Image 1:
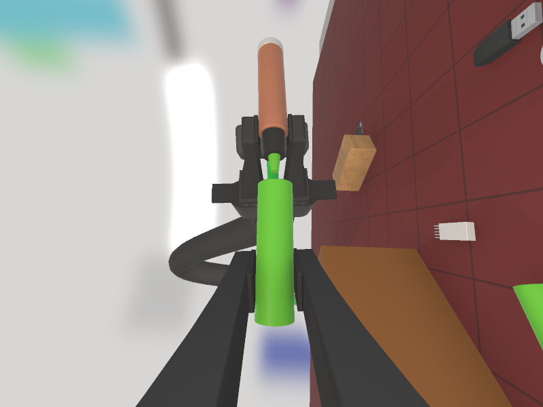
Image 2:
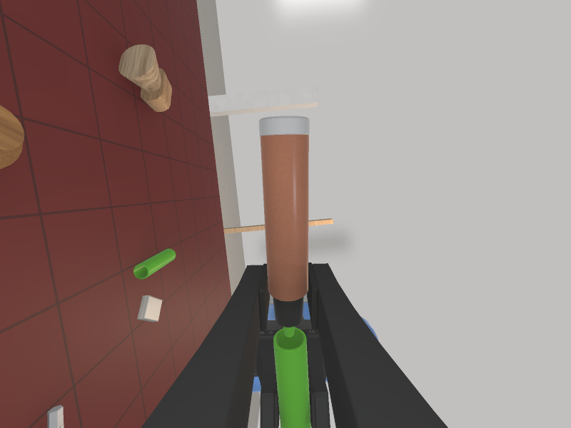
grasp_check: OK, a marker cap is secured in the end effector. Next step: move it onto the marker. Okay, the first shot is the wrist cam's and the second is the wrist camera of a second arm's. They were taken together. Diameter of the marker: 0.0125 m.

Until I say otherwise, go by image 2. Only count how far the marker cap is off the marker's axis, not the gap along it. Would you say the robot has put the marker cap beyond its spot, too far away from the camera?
Yes
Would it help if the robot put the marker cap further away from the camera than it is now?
No
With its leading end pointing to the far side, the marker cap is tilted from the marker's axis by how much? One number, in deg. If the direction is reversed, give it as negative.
5
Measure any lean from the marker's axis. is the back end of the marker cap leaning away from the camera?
no
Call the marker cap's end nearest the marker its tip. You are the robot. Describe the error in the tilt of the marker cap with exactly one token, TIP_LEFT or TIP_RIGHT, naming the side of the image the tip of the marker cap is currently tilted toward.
TIP_LEFT
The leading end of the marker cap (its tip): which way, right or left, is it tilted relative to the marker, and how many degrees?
Left, 2°
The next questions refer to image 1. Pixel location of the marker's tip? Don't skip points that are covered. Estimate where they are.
[274, 171]
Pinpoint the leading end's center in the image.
[275, 184]
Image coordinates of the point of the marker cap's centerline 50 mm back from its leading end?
[274, 307]
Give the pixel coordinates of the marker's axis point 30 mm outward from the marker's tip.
[277, 232]
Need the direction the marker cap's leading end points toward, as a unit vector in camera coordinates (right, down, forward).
[0.01, -0.97, 0.24]
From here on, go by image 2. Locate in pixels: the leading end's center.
[289, 338]
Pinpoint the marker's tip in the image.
[289, 333]
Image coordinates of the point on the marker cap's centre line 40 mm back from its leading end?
[294, 408]
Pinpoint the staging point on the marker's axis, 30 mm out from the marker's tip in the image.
[290, 387]
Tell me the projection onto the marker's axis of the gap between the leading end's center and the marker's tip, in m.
0.0099 m
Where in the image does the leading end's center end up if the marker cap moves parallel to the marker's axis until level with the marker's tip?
[289, 320]
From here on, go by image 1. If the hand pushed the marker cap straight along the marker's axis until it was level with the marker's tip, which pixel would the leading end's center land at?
[274, 164]
